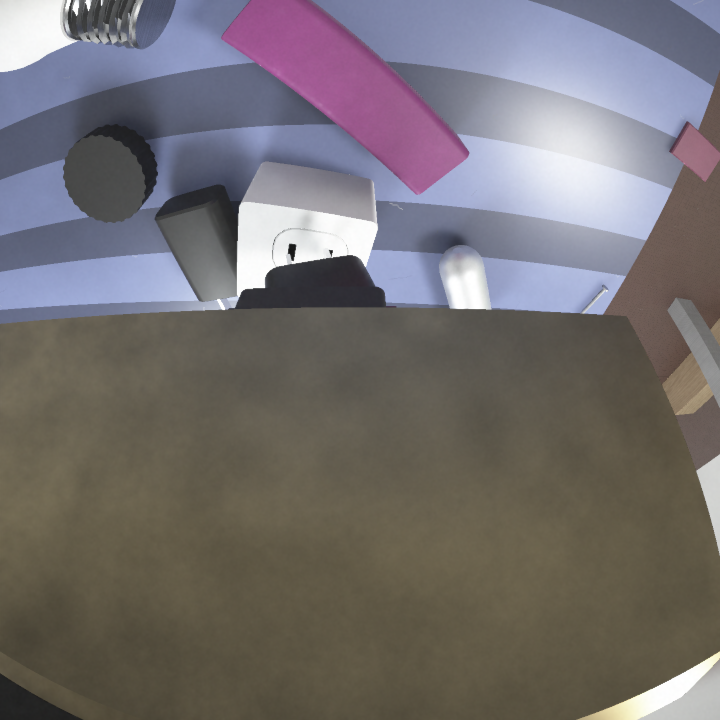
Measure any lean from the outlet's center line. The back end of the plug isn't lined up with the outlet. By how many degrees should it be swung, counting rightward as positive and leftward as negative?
-12°
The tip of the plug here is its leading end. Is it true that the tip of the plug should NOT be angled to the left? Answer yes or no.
yes
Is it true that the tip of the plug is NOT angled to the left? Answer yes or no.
no
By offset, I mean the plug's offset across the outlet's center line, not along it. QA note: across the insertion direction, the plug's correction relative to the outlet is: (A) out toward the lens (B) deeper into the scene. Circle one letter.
B
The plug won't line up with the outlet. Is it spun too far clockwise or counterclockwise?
It's spun 13° too far counterclockwise.
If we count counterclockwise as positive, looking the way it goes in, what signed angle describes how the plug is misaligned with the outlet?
13°
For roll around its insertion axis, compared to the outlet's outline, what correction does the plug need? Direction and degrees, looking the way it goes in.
Clockwise 13°
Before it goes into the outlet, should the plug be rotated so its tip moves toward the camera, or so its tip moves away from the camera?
It should be rotated so its tip moves toward the camera.
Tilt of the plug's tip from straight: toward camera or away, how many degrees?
Away, 10°
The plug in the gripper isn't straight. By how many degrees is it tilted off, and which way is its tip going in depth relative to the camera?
10°, tip away from the camera
